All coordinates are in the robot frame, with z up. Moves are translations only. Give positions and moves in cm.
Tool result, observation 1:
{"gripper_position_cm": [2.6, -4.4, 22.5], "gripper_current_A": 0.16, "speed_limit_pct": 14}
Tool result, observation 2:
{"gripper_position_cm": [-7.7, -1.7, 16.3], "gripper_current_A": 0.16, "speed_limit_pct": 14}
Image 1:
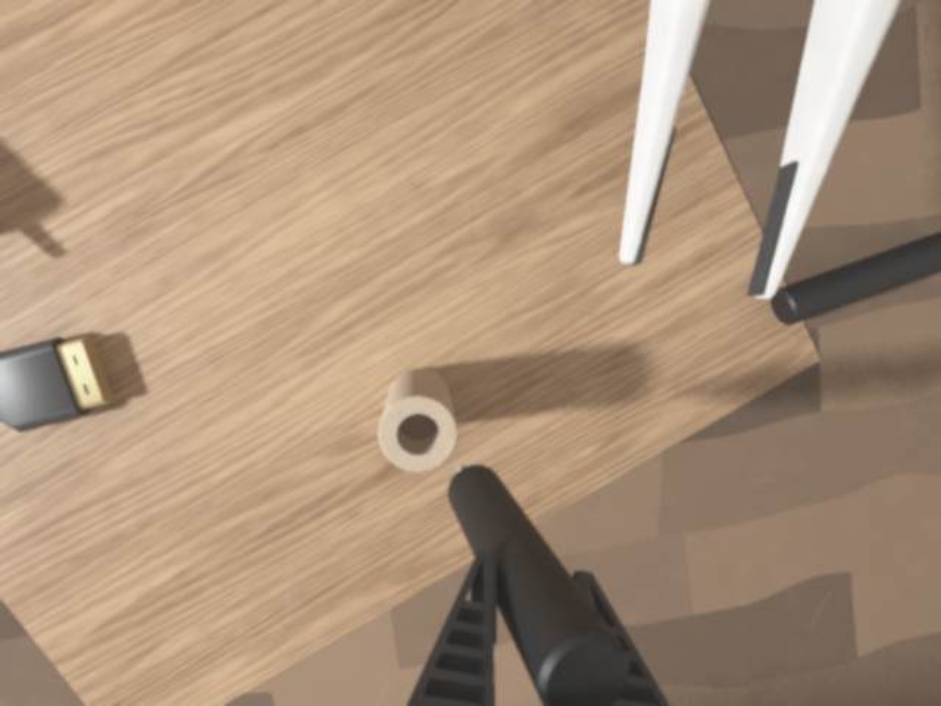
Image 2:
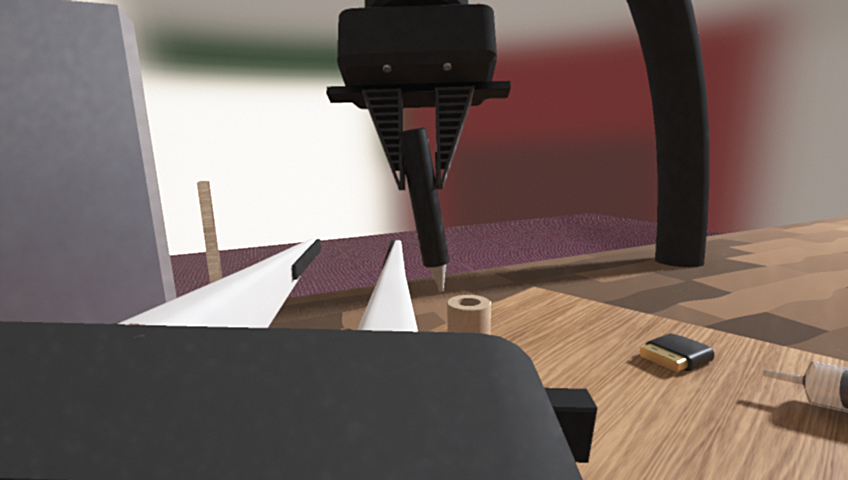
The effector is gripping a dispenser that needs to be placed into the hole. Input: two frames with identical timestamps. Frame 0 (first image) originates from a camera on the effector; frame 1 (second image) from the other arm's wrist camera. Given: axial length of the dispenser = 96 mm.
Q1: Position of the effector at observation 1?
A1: [2.6, -4.4, 22.5]

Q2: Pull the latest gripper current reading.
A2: 0.16 A

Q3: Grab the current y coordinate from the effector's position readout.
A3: -1.7 cm
